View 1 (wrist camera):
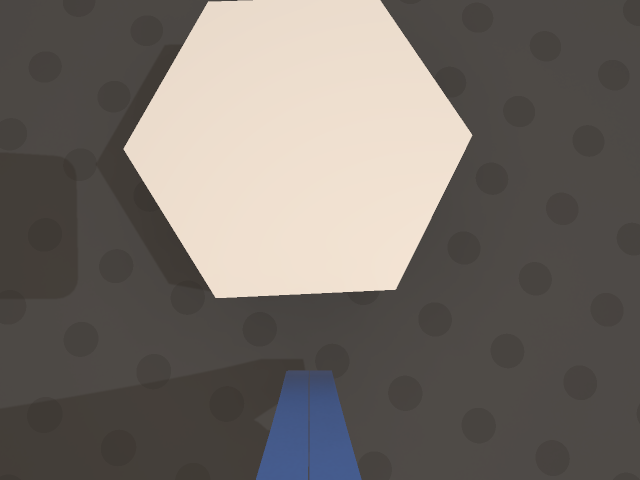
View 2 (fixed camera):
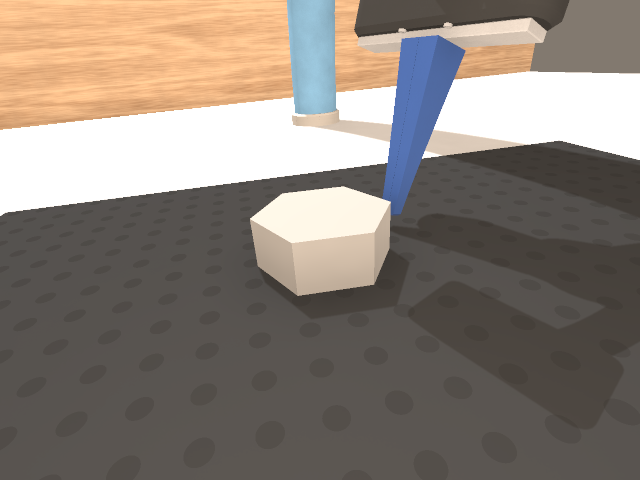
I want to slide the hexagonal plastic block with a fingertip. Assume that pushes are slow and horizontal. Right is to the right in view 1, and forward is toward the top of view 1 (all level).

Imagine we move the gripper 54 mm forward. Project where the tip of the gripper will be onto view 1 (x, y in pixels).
[307, 187]

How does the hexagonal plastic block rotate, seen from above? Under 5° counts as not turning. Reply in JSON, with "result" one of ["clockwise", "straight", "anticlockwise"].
{"result": "straight"}

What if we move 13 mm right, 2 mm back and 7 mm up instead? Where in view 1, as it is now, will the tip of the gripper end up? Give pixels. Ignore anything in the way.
[358, 395]
